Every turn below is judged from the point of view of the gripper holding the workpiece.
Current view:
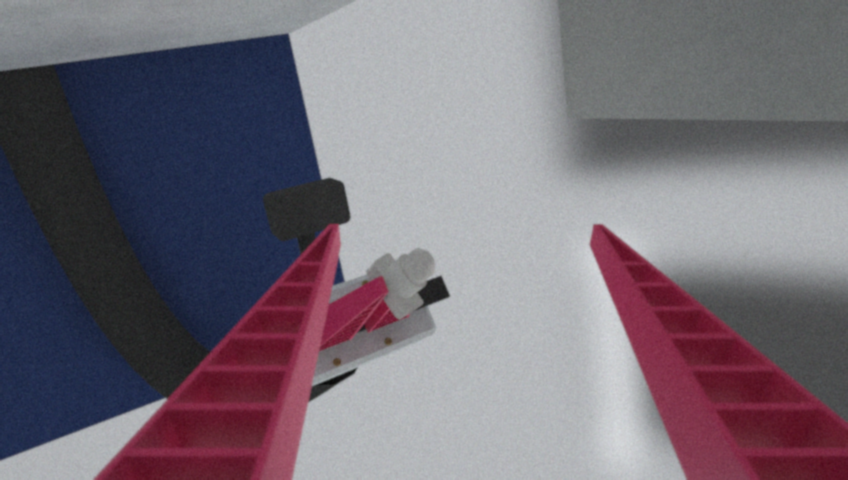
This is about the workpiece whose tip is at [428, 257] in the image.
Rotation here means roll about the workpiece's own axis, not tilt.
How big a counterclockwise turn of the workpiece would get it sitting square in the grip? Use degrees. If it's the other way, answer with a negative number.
13
